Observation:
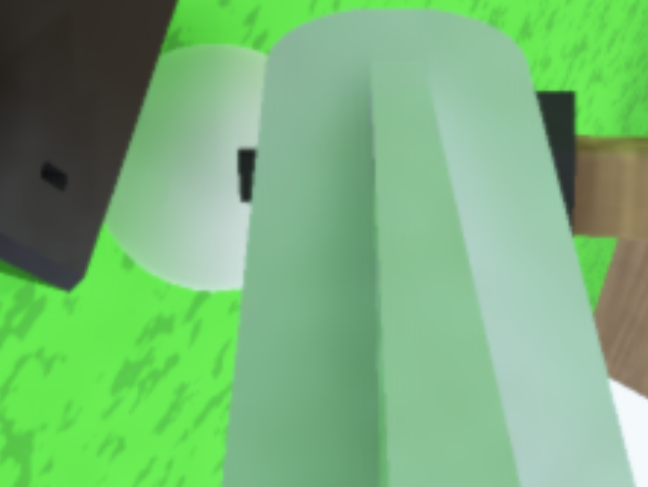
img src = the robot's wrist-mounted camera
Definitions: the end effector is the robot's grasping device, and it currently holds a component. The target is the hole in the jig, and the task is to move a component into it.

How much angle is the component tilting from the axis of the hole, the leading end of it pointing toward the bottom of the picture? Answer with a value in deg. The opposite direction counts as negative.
13
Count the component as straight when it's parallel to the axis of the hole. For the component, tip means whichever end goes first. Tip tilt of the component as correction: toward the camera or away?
As correction, the tip should be tilted 6° away from the camera.
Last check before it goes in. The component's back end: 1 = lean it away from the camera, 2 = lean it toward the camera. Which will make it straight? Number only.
2
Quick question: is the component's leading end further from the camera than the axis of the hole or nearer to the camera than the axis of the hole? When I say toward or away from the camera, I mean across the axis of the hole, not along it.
further
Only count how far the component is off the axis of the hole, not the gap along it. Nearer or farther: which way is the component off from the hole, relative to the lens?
Farther
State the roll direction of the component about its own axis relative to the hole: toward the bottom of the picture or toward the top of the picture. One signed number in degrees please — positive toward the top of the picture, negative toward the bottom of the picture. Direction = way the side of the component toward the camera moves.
49
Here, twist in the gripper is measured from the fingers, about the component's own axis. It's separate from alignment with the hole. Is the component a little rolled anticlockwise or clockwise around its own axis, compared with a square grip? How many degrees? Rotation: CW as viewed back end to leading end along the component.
3° clockwise
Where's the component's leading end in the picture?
(239, 175)
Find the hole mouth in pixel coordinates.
(54, 176)
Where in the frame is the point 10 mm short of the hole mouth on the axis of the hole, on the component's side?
(201, 216)
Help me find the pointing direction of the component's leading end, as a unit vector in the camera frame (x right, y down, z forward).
[-0.99, -0.03, 0.15]
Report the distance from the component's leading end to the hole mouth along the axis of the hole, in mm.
10
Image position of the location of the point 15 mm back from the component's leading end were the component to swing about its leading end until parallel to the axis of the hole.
(462, 234)
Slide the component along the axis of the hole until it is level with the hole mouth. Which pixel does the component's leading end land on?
(105, 140)
